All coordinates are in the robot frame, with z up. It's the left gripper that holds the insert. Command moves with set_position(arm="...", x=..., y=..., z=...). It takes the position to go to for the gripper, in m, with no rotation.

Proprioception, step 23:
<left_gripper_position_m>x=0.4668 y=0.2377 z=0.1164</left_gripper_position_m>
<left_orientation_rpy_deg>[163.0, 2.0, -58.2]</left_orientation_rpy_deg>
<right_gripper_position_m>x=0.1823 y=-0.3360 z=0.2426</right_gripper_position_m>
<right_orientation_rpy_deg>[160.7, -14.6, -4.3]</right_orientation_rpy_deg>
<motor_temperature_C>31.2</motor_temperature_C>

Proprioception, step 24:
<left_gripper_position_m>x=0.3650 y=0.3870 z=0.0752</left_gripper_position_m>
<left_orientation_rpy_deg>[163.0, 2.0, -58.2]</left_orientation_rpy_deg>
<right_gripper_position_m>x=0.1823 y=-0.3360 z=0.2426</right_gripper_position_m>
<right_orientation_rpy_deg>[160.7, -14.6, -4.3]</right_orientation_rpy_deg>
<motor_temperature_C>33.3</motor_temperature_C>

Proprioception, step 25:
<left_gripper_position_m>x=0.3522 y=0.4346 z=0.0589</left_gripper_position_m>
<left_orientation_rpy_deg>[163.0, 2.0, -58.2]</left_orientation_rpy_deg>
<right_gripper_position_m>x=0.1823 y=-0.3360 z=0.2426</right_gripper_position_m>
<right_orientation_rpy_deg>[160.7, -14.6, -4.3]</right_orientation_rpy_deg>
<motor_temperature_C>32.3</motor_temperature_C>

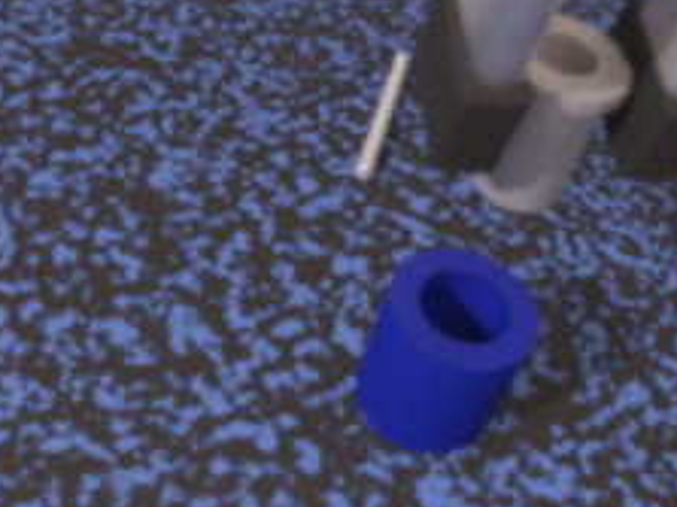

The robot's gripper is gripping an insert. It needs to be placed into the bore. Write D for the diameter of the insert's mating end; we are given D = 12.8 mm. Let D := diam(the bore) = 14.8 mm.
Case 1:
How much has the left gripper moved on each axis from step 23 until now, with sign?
x=-0.1146 y=0.1969 z=-0.0575
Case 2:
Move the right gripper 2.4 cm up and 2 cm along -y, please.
set_position(arm="right", x=0.1823, y=-0.3560, z=0.2666)
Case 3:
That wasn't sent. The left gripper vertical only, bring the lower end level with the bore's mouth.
set_position(arm="left", x=0.3522, y=0.4346, z=0.0345)
